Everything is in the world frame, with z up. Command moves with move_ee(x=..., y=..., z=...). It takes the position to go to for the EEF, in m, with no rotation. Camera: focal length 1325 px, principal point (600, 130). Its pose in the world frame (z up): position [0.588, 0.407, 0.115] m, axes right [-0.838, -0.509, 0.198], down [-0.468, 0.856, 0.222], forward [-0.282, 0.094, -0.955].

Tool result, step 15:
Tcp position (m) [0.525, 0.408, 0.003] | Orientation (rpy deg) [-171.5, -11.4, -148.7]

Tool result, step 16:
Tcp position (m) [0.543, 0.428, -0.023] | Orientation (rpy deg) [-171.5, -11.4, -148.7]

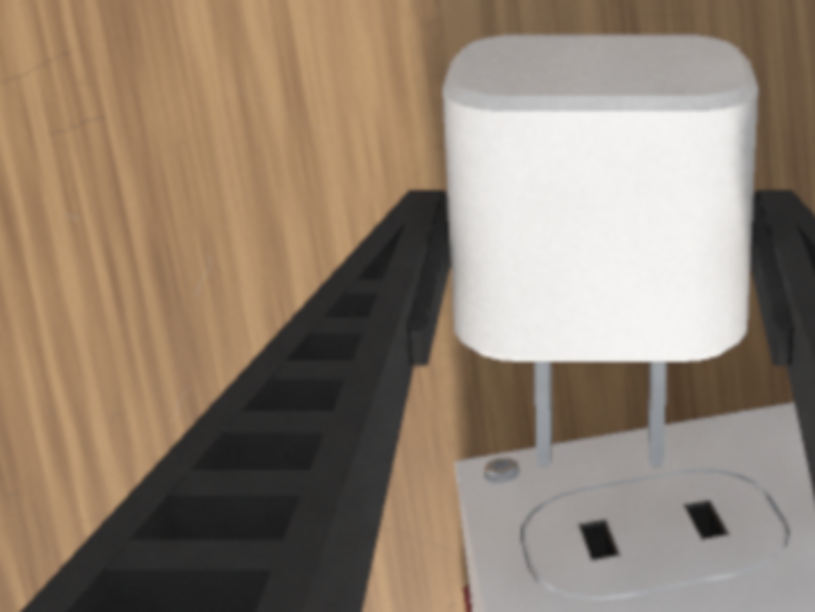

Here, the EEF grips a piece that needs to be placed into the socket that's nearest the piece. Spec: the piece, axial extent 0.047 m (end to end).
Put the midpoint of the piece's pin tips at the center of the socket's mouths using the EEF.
move_ee(x=0.534, y=0.433, z=-0.020)
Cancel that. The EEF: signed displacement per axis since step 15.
[0.018, 0.020, -0.026]
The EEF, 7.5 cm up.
move_ee(x=0.543, y=0.428, z=0.052)
